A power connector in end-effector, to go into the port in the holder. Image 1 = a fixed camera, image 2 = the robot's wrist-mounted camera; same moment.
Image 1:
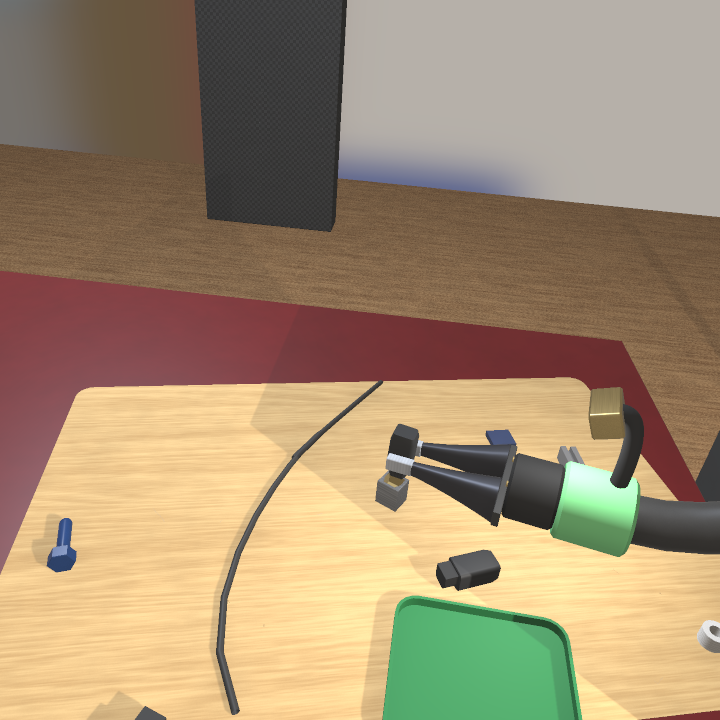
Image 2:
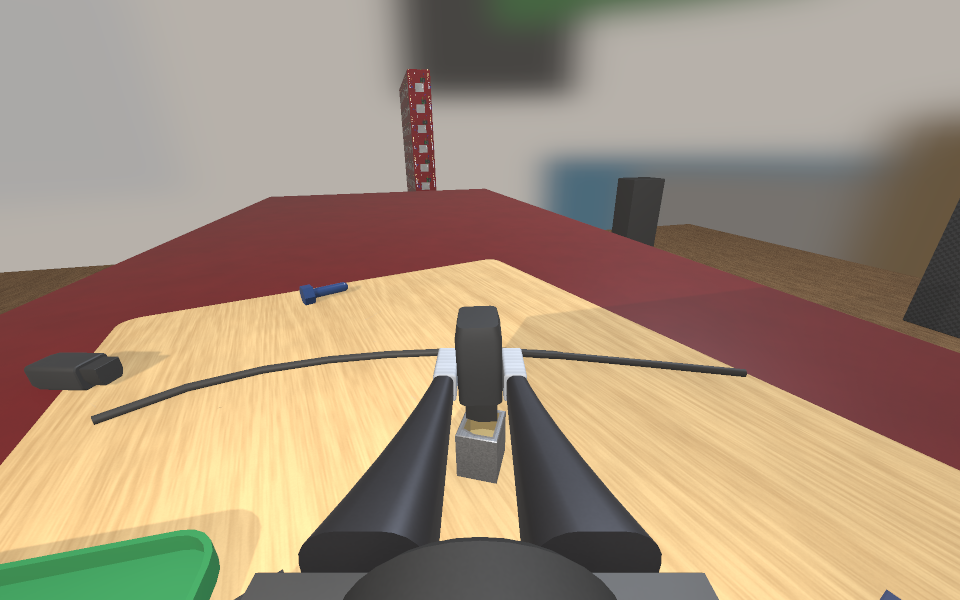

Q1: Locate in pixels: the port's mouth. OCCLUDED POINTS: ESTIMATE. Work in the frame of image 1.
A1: (393, 480)
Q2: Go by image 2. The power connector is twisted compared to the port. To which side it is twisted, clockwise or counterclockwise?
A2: Counterclockwise
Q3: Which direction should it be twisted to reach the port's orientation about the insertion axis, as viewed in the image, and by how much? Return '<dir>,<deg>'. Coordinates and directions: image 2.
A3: clockwise,14
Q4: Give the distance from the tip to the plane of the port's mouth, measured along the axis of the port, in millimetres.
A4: 10 mm
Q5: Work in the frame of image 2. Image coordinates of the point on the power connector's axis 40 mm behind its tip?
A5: (478, 336)
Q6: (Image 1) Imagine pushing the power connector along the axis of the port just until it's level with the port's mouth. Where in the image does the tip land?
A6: (396, 481)
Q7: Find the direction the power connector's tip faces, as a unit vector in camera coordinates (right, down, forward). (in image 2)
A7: [0.04, 0.90, 0.43]
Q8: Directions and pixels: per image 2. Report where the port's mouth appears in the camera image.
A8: (481, 422)
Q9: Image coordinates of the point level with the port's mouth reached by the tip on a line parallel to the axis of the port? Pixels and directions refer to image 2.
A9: (481, 427)
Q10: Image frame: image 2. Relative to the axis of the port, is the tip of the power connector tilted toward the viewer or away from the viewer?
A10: away
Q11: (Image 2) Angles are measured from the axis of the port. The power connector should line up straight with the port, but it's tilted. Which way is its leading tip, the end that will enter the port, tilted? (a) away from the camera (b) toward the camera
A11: a
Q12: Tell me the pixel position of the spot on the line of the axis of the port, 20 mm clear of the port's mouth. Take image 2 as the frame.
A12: (481, 388)
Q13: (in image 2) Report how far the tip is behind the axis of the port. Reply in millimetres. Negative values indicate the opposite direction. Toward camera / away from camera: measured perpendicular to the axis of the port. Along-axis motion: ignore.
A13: -3
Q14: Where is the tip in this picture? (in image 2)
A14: (481, 409)
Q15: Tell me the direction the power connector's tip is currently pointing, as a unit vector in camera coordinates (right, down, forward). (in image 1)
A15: [-0.11, 0.83, 0.55]
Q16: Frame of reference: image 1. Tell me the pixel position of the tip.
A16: (397, 472)
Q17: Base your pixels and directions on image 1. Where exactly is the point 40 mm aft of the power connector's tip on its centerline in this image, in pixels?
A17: (404, 439)
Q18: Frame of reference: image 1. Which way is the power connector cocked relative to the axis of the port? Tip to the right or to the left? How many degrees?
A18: left, 2 deg
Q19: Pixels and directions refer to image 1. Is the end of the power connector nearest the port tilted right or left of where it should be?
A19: left
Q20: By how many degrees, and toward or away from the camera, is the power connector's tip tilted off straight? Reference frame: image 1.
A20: 2 degrees, away from the camera.
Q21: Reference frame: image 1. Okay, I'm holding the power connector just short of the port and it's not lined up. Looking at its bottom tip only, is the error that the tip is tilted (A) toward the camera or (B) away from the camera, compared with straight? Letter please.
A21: B
